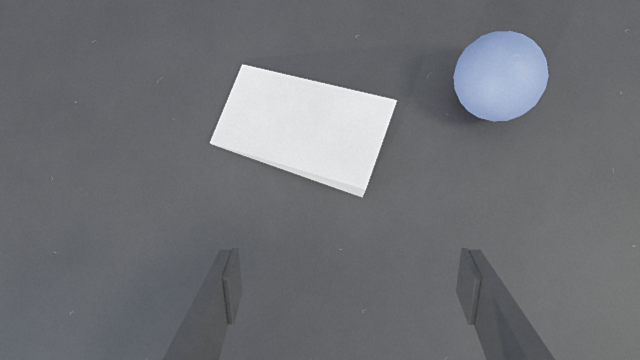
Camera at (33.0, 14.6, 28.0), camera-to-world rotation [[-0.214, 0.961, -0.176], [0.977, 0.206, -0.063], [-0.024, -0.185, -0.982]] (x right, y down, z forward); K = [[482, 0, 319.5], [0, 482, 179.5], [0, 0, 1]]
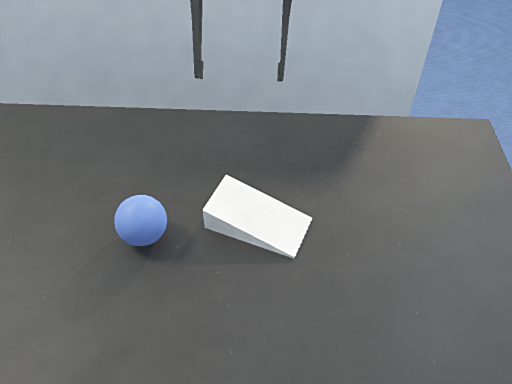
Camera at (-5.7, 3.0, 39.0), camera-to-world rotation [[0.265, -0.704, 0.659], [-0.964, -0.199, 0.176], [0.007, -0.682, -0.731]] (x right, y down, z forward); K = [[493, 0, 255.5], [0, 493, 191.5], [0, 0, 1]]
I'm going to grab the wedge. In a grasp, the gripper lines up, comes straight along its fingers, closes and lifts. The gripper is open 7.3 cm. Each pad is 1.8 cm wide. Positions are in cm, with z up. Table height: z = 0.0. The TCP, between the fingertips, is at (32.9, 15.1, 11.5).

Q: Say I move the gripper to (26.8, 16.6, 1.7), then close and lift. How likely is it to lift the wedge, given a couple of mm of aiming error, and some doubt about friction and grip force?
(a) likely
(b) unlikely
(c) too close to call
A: b
